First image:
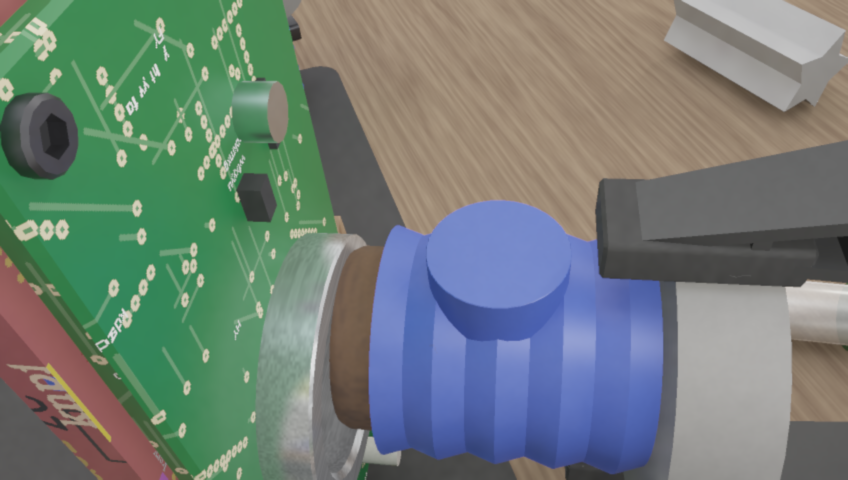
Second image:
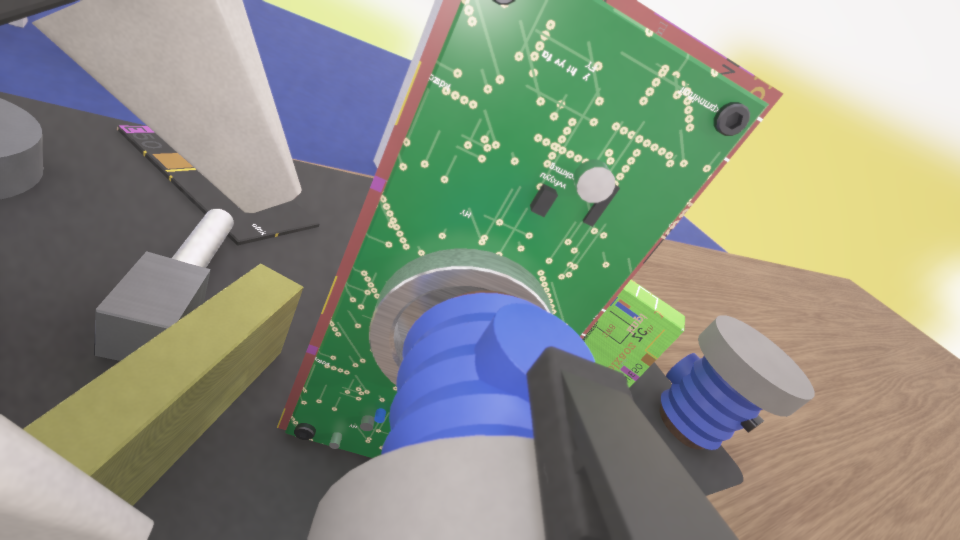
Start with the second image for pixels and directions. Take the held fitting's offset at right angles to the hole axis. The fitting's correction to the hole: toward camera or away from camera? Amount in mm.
Away from camera, 2.5 mm.

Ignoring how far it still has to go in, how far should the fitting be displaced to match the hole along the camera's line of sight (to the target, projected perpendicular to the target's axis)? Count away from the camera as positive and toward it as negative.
+2.5 mm

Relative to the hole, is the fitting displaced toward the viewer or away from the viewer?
Toward the viewer

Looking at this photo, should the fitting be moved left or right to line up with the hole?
It should be moved left.

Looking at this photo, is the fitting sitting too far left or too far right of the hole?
It's sitting too far right.

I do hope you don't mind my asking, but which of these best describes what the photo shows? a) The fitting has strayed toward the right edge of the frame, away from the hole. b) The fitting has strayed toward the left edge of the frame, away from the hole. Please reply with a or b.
a
